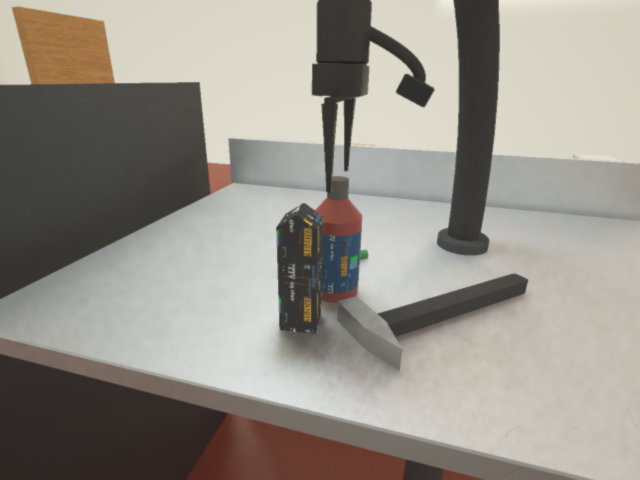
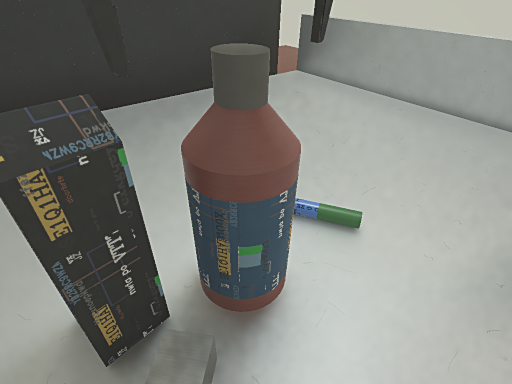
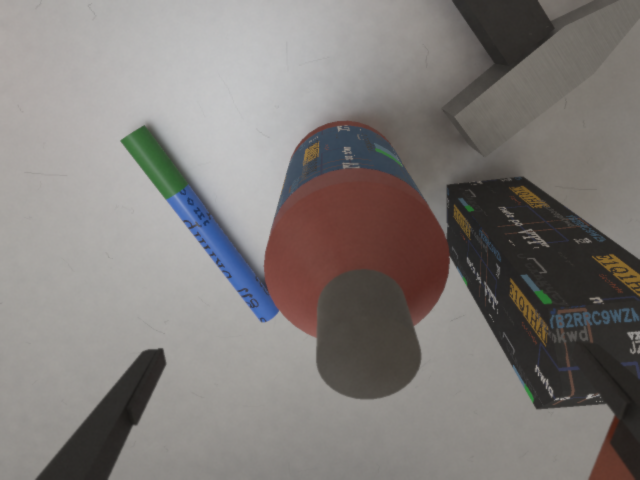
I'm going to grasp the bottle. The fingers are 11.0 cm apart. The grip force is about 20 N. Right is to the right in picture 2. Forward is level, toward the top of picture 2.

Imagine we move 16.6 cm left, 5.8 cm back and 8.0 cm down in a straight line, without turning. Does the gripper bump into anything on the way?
Yes.
